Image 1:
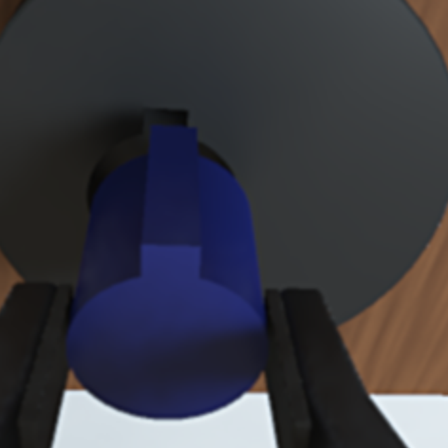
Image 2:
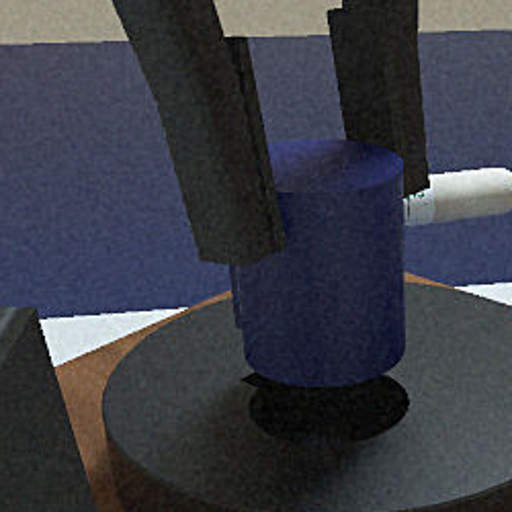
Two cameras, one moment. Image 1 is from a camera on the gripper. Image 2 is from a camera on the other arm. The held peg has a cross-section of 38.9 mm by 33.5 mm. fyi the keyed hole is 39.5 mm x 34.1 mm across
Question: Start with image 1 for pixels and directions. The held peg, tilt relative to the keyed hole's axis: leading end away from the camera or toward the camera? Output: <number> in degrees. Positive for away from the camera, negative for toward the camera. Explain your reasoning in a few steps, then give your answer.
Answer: Leading end at [171, 222]
30 mm back along its center line: [169, 317]
If it were straight, that would be at [169, 317]
The difference has a component of 0.0 px away from the camera
At about 4.26 px/mm, that's 0.0 / 4.26 = 0.0 mm
Its rear end leans asin(0.0 / 30) = 0° that way
=> 0

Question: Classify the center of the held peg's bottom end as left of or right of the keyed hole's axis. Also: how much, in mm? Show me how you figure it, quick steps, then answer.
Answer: Leading end at [171, 222], keyed hole at [163, 201]
Gap along the axis ≈ 11.5 mm
Pushed straight in, it lands at [172, 194]
Its miss has a component of 8.6 px right
Scale that way ≈ 4.5 px/mm
Offset = 8.6 / 4.5 = 1.9 mm
=> Right, 1.9 mm

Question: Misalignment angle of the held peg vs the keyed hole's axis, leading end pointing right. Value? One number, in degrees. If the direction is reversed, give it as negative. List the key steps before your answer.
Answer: Leading end at [171, 222]
30 mm back along its center line: [169, 317]
If it were straight, that would be at [169, 317]
The difference has a component of 0.0 px right
At about 5.69 px/mm, that's 0.0 / 5.69 = 0.0 mm
Its rear end leans asin(0.0 / 30) = 0° that way
=> 0

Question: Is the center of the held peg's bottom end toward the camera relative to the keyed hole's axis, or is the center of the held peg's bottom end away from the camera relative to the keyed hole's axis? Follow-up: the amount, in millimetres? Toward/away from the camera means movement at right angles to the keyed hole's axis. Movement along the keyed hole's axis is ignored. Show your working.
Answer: Image 1: leading end at [171, 222], keyed hole at [163, 201]
Image 2: leading end at [325, 348], keyed hole at [329, 402]
Let g be the gap along the axis, d the offset away from image 1's camera, and s the offset to the right in image 1
s ≈ 1.9 mm
In image 1 it looks 4.3 mm out along the axis: 0.53 g + 0.85 d - 0.01 s = 4.3
In image 2 it looks 11.4 mm out along the axis: 0.87 g - 0.34 d + 0.36 s = 11.4
Solving: g = 11.5 mm, d = -2.1 mm
=> Toward, 2.1 mm
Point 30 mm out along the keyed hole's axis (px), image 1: [160, 285]
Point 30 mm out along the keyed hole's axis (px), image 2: [322, 271]
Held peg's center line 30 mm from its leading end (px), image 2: [317, 210]
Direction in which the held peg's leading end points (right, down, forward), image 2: [-0.01, 0.85, 0.53]
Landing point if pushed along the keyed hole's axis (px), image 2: [328, 396]
